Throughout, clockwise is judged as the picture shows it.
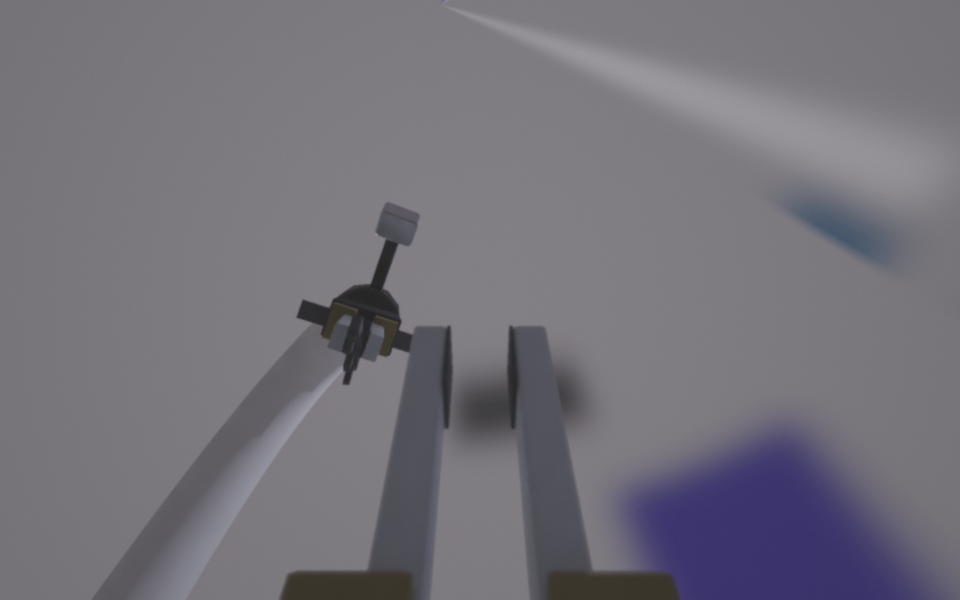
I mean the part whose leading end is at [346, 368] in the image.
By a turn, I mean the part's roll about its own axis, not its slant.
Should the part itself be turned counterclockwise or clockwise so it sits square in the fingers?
clockwise
